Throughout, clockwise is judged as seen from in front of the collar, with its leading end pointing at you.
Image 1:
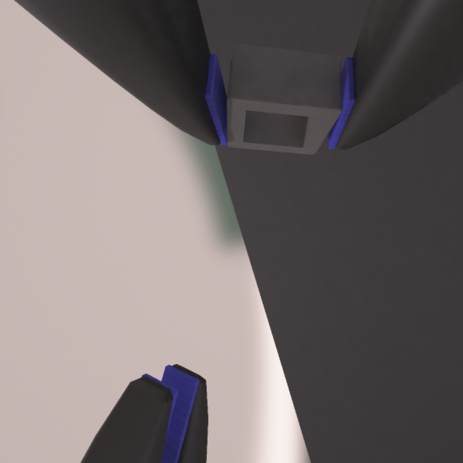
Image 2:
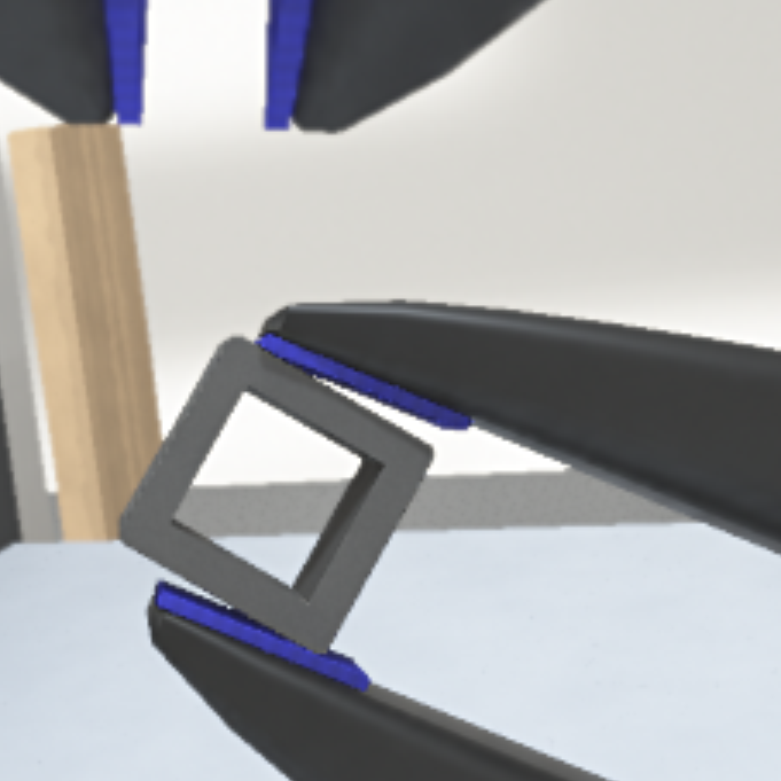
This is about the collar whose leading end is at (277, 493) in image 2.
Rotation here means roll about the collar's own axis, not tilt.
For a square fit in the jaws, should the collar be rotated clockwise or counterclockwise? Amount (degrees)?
counterclockwise, 7°
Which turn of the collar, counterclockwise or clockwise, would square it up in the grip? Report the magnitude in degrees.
counterclockwise, 7°
